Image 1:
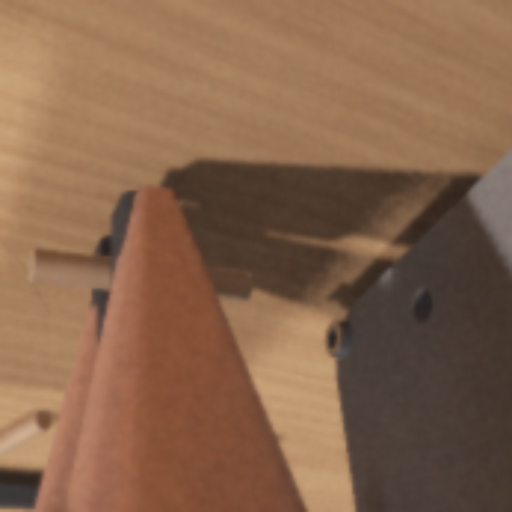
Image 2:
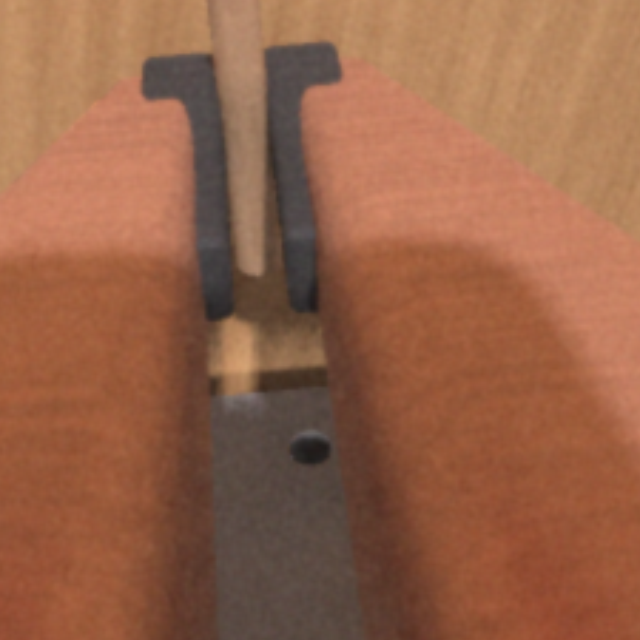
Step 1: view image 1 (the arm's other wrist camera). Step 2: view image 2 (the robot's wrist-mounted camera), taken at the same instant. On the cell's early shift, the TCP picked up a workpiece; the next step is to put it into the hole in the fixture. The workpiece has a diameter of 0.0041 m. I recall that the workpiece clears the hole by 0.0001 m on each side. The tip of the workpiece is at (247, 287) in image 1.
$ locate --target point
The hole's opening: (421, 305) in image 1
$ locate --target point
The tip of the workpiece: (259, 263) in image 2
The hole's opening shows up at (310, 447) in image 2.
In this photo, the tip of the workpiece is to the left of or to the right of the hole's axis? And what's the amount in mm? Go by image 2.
3.6 mm left

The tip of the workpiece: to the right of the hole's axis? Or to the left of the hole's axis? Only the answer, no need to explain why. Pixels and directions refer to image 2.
Left

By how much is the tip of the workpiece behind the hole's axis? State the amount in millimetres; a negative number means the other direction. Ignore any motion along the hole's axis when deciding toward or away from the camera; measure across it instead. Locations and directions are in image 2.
1.6

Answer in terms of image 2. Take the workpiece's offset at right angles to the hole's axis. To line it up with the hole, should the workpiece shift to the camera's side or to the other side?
the camera's side

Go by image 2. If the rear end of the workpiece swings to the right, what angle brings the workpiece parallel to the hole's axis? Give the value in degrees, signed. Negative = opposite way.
0

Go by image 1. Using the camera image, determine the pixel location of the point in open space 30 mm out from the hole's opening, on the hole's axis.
(210, 279)

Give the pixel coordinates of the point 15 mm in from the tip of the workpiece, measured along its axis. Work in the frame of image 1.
(136, 275)

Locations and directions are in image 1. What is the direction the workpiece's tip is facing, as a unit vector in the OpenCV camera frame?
[0.95, 0.11, 0.29]

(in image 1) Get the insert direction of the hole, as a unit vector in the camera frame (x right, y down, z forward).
[0.95, 0.13, 0.28]

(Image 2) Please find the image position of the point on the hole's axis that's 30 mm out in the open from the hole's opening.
(295, 212)

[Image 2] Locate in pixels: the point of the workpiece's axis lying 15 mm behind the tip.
(245, 125)

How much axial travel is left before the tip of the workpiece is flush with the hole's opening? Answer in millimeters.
23.4 mm

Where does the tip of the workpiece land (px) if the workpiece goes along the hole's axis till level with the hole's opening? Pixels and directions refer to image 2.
(275, 439)

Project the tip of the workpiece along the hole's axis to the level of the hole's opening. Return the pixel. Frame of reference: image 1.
(406, 306)
